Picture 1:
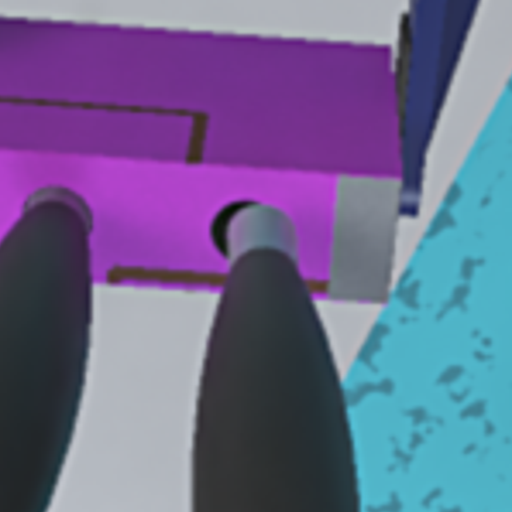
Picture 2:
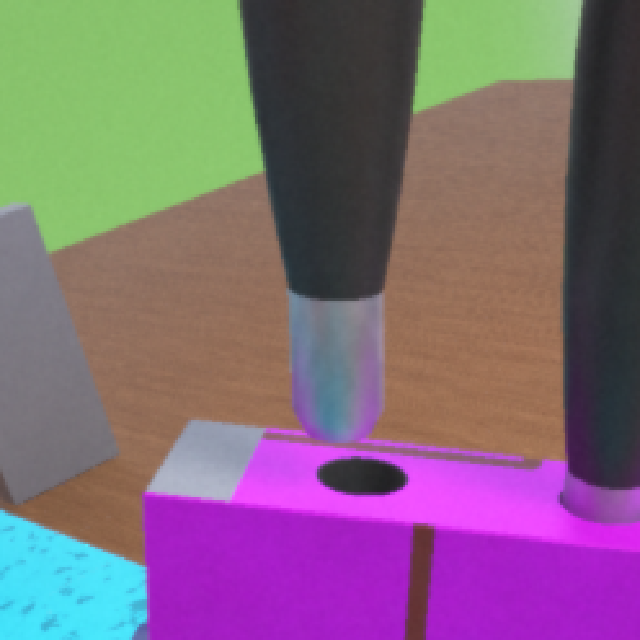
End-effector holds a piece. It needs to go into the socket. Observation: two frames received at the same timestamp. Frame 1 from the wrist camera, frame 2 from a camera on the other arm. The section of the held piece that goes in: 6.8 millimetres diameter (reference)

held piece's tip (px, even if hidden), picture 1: (261, 226)
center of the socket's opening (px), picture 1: (245, 232)
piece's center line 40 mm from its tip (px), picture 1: (272, 449)
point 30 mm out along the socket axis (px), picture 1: (231, 375)
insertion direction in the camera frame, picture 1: [0.01, -0.56, 0.83]
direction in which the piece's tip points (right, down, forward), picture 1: [-0.05, -0.59, 0.81]
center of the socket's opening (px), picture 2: (362, 476)
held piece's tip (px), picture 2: (338, 431)
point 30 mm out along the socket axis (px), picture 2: (384, 71)
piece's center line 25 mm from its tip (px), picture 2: (332, 73)
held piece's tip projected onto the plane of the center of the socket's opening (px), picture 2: (335, 490)
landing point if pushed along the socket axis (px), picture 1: (263, 206)

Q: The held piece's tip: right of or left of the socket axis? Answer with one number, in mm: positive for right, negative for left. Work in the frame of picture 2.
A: -2

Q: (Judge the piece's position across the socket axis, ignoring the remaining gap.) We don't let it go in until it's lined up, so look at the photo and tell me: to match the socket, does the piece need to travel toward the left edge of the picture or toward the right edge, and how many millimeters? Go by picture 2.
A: Toward the right edge, 2 mm

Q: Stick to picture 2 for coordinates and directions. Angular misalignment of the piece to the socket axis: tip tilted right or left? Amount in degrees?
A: right, 3 degrees

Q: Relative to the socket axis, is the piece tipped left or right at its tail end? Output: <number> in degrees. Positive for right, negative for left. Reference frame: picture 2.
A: -3

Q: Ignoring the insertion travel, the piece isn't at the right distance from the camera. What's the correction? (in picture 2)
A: Move it farther from the camera.

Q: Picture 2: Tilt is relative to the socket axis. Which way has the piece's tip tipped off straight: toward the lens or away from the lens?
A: Toward the lens, by 2°.

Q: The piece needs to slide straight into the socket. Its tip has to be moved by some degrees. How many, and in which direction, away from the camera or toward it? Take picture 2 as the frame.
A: 2 degrees, away from the camera.

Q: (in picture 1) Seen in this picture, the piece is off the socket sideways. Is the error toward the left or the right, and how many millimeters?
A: Toward the right, 2 mm

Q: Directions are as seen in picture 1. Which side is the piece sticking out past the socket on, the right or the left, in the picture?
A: right
